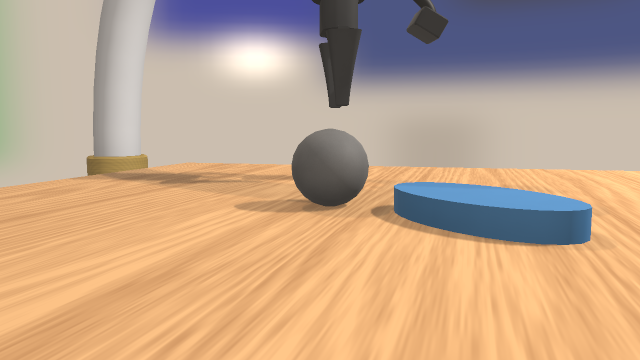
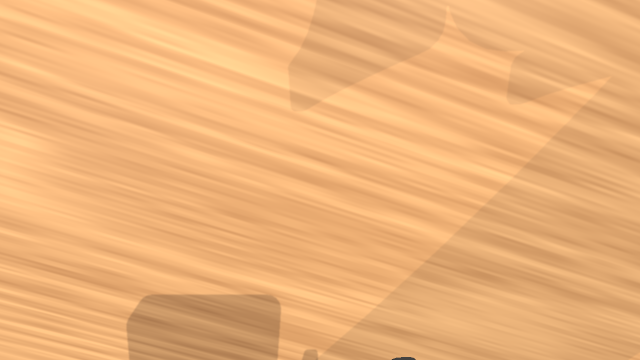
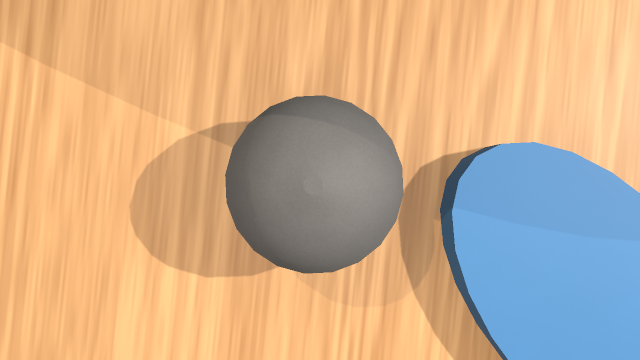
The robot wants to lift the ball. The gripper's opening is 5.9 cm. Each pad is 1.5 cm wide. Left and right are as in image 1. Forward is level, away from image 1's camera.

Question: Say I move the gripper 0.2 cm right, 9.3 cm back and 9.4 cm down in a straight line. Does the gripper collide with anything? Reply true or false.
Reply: true
